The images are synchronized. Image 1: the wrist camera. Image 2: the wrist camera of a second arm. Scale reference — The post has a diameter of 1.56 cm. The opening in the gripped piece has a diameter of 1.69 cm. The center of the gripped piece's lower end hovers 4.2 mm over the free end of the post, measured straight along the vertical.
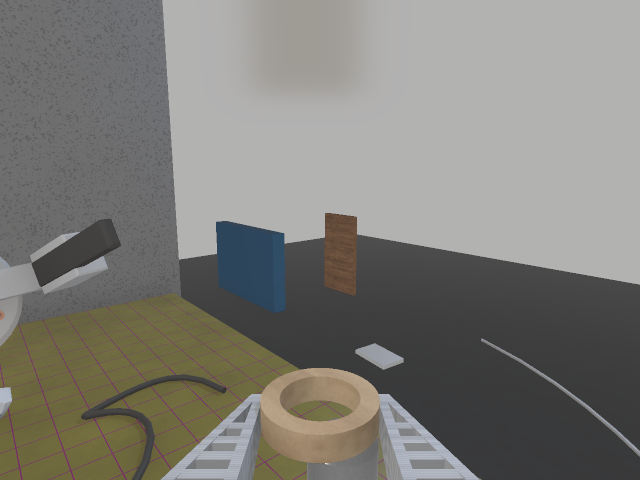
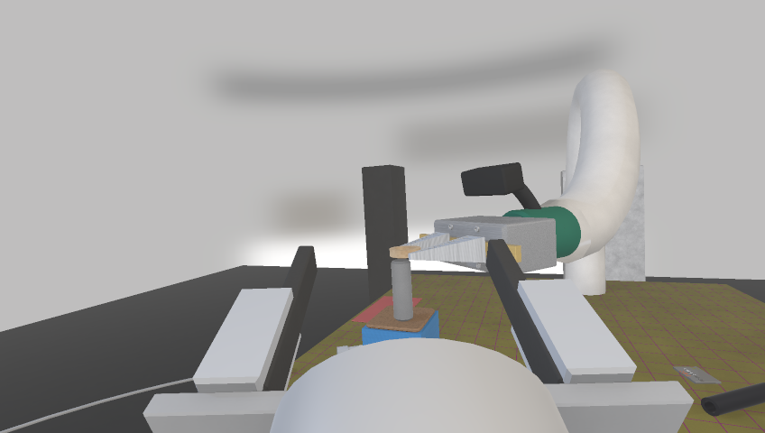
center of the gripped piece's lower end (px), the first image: (320, 422)
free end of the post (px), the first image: (342, 434)
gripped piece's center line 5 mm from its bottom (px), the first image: (320, 401)
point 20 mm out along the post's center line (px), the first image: (343, 348)
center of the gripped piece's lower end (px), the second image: (405, 255)
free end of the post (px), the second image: (400, 260)
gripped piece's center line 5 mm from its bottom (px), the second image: (405, 249)
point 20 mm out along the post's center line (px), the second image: (399, 235)
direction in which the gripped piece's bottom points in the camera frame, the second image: [0.06, 1.00, 0.06]
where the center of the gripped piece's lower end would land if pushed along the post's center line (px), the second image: (405, 260)
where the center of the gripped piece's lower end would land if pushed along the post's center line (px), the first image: (320, 440)
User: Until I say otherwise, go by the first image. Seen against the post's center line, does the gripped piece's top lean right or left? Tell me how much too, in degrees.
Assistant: 0°
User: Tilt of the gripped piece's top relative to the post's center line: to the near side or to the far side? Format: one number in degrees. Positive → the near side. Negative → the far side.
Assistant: 0
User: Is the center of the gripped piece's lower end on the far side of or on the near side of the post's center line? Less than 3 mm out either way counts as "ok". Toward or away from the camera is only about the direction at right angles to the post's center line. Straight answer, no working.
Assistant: ok
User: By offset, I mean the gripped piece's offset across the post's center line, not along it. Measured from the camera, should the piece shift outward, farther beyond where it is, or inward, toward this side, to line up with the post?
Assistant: Outward
